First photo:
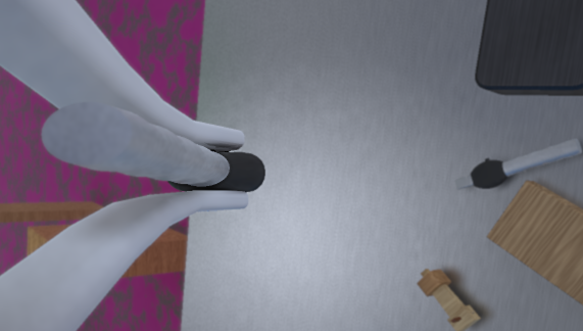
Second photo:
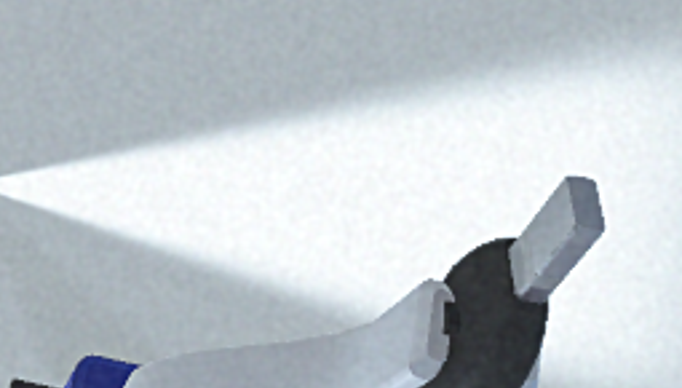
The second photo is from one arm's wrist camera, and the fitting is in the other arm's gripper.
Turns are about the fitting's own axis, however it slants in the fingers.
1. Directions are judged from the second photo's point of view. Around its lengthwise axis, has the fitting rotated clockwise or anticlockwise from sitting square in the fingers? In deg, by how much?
5° anticlockwise
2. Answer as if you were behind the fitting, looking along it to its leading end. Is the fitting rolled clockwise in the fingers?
Yes
